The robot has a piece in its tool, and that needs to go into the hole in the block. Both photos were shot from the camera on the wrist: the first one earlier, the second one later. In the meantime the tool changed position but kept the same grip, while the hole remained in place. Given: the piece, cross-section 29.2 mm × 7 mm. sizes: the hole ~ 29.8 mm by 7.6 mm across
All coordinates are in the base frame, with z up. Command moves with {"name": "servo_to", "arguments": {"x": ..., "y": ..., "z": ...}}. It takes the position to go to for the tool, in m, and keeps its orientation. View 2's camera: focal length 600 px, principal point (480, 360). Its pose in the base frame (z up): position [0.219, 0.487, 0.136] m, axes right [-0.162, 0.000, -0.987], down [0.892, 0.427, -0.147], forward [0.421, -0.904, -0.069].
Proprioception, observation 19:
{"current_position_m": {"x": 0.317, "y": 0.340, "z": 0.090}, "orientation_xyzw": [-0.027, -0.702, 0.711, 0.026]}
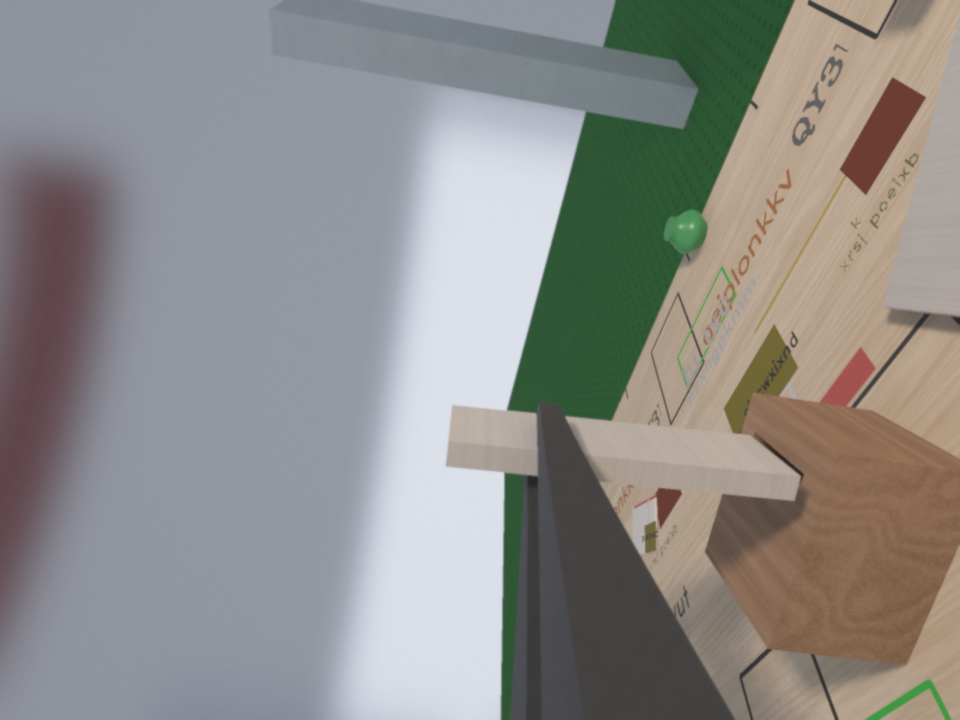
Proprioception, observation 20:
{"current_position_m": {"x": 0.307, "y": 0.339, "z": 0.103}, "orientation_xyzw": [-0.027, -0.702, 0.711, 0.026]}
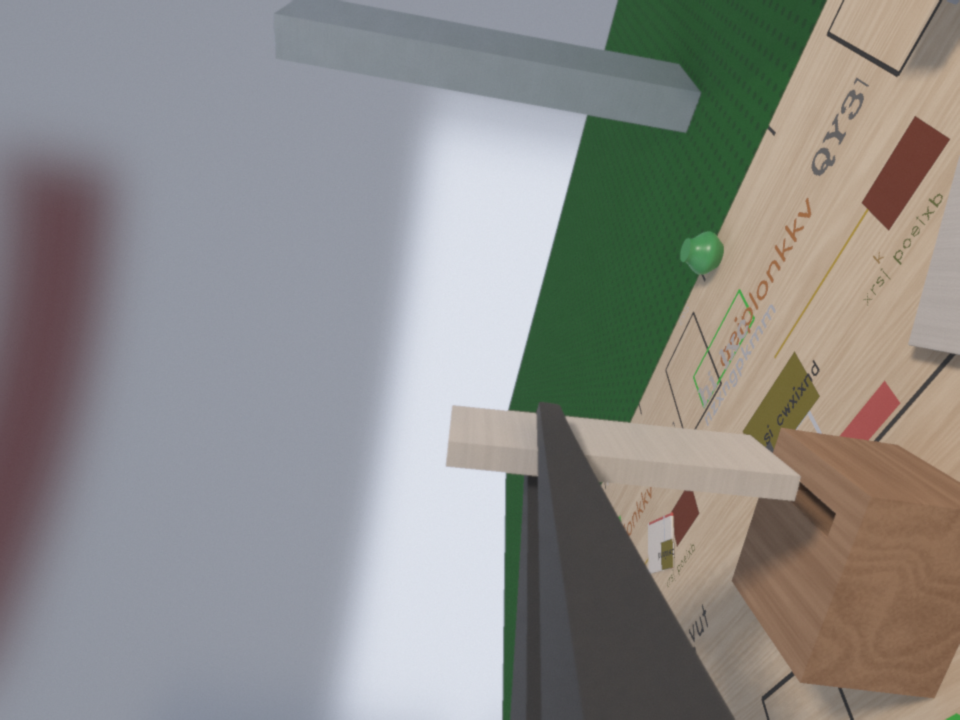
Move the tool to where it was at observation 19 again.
{"name": "servo_to", "arguments": {"x": 0.317, "y": 0.340, "z": 0.090}}
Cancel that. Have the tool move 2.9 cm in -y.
{"name": "servo_to", "arguments": {"x": 0.307, "y": 0.310, "z": 0.103}}
